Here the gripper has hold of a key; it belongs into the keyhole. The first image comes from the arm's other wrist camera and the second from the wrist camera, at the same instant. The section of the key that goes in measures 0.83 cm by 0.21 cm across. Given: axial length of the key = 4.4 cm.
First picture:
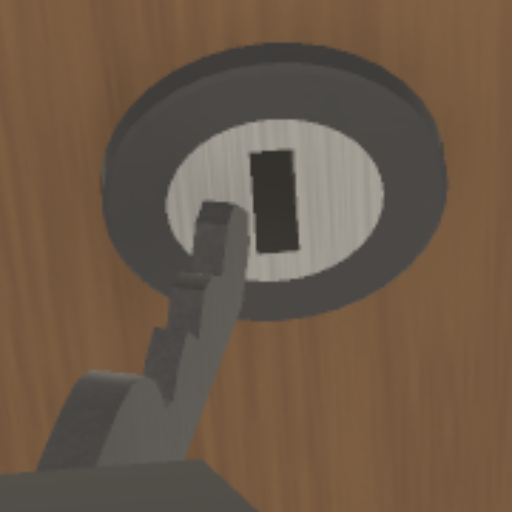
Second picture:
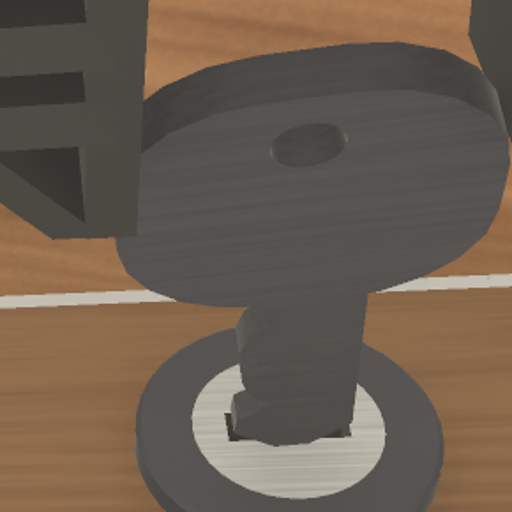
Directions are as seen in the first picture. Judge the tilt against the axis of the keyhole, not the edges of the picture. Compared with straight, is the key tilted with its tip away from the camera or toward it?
It's tilted with its tip away from the camera.
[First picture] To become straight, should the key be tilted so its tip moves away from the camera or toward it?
It should be tilted so its tip moves toward the camera.
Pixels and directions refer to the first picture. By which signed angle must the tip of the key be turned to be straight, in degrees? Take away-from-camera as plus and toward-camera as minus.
-6.2°
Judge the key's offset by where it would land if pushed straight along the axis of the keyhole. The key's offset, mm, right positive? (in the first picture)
-2.8 mm
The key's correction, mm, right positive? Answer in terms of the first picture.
2.8 mm
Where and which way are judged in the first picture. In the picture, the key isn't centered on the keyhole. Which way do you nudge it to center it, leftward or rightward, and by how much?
Rightward, 2.8 mm
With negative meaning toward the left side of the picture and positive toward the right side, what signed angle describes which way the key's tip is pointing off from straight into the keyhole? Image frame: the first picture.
+15.9°
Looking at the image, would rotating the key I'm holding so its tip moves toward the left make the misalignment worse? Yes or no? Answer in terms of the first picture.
No
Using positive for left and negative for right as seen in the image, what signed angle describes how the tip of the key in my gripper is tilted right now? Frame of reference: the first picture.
-15.9°
